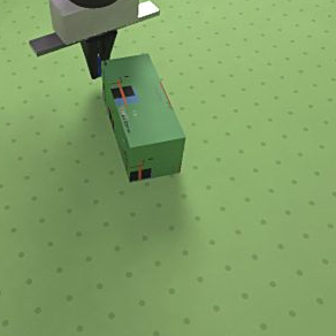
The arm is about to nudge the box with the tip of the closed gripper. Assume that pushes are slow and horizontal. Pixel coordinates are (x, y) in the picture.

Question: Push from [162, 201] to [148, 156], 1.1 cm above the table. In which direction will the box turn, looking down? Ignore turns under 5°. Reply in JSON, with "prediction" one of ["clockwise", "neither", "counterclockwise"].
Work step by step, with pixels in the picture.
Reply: In the picture, it goes mostly up.
The center of mass is at [139, 115]. Projected to the push's height, it's at [139, 125].
The push's line passes through the center of mass.
Pushing up, through the center of mass, slides it with almost no turn.
Answer: {"prediction": "neither"}
